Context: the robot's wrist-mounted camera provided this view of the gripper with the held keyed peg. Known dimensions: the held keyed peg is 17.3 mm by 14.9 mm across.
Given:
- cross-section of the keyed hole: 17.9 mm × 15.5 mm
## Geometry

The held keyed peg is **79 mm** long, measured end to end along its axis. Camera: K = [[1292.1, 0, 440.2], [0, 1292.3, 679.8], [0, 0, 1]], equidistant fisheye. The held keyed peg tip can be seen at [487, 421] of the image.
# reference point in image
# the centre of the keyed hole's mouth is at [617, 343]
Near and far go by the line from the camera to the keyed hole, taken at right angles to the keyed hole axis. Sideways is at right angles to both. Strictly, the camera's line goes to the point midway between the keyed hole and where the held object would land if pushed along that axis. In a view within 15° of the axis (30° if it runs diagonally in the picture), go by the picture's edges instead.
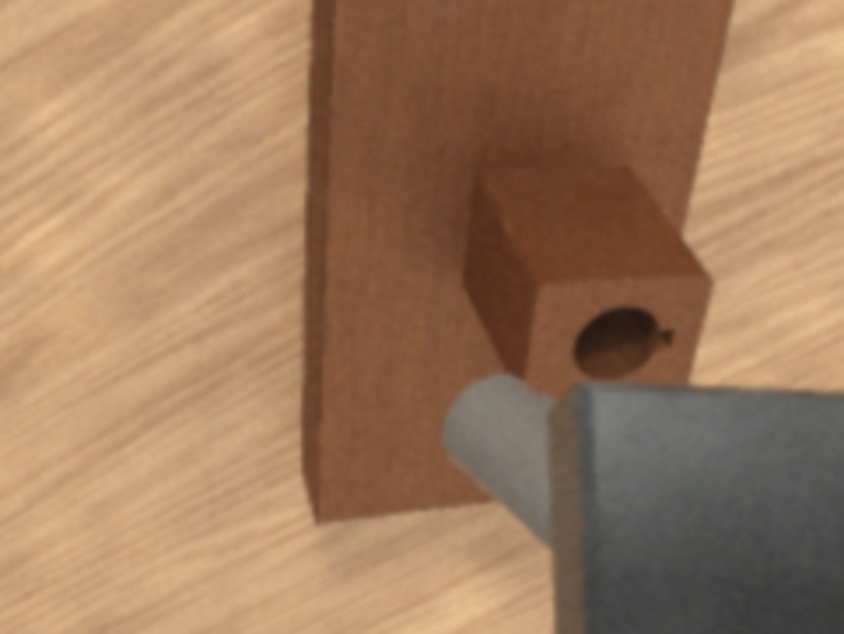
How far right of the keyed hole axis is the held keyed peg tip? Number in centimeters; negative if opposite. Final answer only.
-2.30

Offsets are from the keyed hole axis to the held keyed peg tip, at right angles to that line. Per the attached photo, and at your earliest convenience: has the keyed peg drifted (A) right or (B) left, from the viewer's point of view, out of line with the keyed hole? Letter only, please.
B

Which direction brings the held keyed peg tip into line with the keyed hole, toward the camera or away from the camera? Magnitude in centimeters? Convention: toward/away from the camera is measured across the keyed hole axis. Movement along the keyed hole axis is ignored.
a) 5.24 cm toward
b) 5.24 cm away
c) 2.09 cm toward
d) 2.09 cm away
d

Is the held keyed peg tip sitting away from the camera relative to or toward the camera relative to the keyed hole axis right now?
Toward

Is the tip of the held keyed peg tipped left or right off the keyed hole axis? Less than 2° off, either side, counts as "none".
Left

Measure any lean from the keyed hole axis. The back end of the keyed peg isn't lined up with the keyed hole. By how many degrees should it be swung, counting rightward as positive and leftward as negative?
-18°

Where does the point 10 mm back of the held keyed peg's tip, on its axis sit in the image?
[527, 455]

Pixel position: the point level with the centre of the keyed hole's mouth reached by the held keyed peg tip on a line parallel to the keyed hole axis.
[443, 322]
